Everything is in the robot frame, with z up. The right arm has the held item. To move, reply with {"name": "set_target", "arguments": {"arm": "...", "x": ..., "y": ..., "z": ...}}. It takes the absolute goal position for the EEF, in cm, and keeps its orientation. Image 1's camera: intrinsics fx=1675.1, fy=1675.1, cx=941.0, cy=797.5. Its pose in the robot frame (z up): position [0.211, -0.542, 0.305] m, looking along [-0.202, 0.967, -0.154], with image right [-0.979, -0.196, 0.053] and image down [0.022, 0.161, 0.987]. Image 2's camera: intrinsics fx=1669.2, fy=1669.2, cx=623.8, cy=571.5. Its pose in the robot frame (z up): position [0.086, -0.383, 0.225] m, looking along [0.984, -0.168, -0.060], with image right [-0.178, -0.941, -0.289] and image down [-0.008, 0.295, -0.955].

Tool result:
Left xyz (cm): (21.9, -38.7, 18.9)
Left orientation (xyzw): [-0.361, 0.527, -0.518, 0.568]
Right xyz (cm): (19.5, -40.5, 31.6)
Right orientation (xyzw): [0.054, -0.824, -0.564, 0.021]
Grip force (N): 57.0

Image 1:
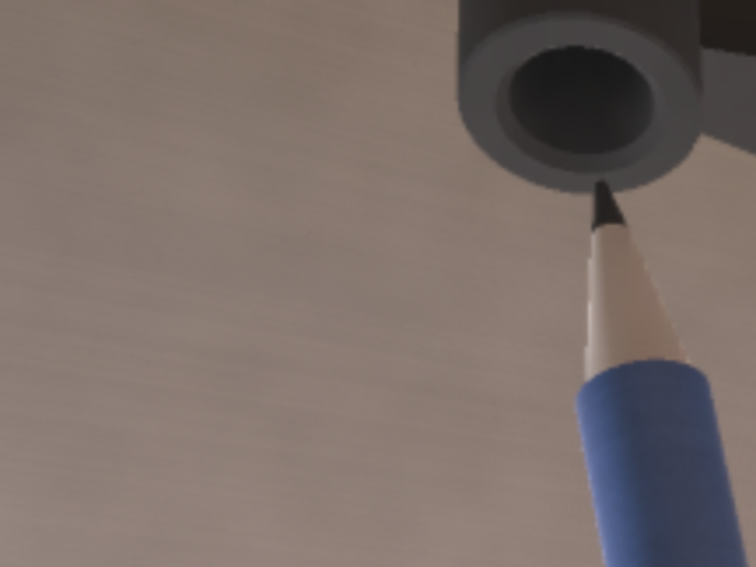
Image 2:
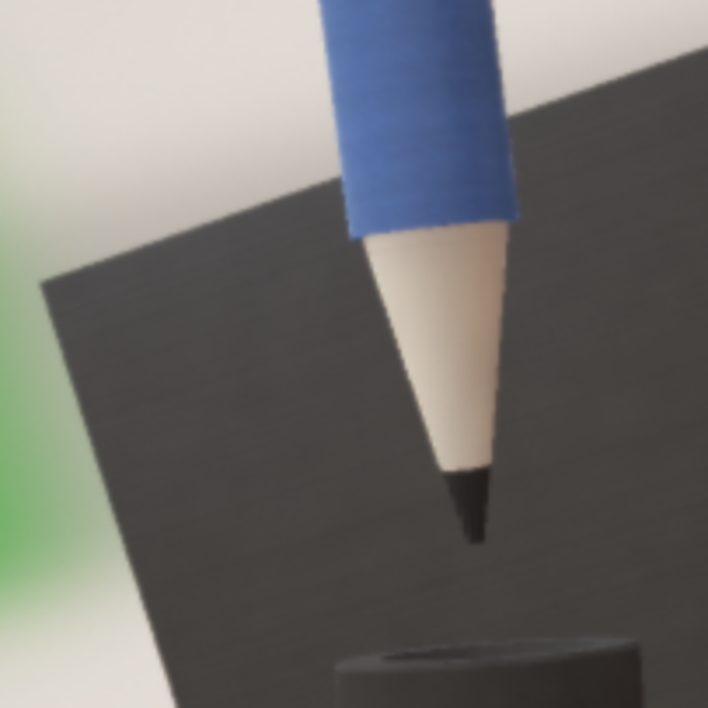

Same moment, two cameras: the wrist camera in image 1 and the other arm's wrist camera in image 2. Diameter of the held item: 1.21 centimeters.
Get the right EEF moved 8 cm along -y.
{"name": "set_target", "arguments": {"arm": "right", "x": 19.5, "y": -48.5, "z": 31.6}}
